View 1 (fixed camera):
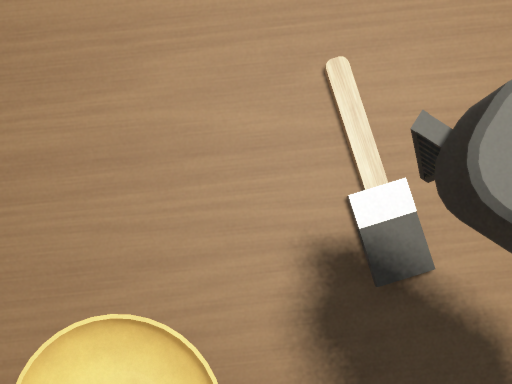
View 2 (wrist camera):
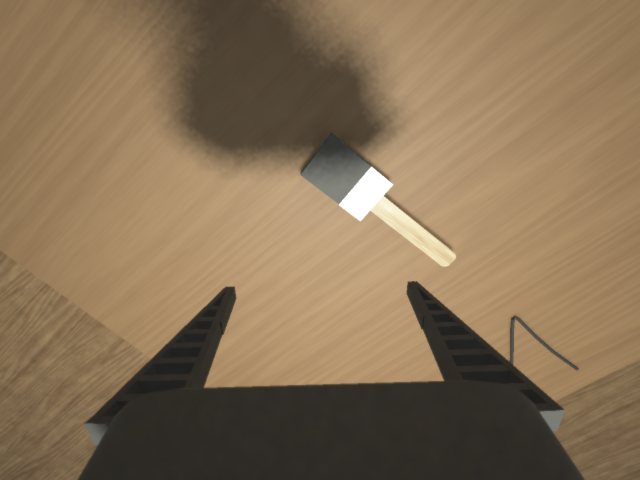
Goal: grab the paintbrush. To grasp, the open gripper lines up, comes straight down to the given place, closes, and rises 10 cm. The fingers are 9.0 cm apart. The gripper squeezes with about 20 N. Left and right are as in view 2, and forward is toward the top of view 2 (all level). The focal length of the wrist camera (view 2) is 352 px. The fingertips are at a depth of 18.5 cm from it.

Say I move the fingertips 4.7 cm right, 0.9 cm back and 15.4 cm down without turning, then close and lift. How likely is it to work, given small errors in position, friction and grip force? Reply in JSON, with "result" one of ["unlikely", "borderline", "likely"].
{"result": "borderline"}

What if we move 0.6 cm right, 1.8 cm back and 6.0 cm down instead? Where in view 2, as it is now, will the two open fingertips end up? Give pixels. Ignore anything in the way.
(264, 266) and (393, 262)

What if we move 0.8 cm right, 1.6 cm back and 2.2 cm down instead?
(258, 294) and (408, 290)

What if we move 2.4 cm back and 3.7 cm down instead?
(251, 292) and (390, 288)

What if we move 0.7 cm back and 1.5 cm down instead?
(242, 287) and (399, 283)
